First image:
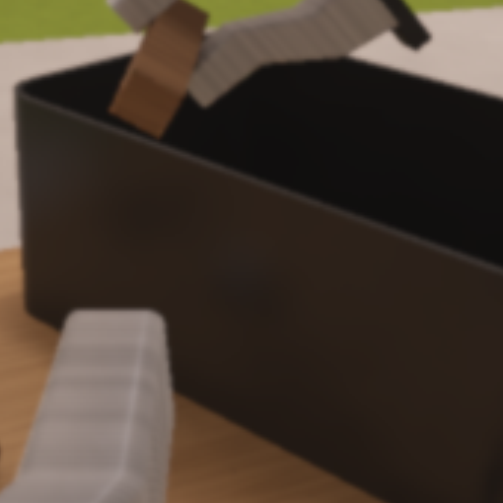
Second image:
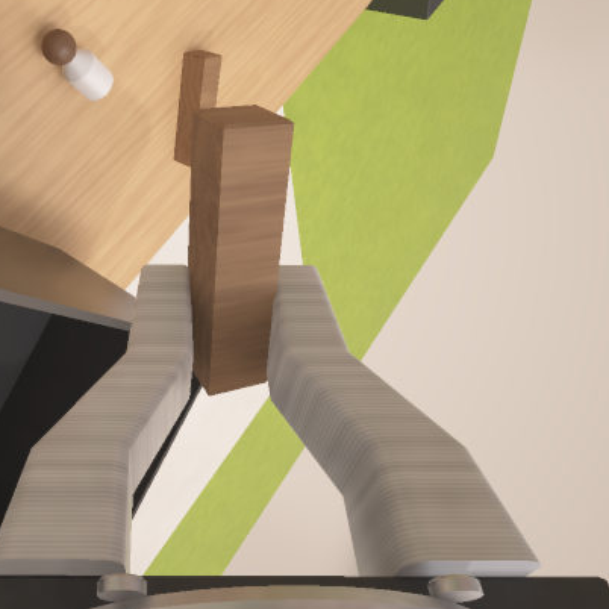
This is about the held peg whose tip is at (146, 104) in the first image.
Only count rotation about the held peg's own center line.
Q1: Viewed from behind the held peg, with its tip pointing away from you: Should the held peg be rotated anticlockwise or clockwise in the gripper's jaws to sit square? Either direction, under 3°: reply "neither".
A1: anticlockwise
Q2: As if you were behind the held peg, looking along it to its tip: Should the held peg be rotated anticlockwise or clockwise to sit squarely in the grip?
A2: anticlockwise
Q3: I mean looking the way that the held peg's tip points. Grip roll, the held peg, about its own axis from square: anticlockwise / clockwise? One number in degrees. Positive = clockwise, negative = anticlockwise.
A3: 19
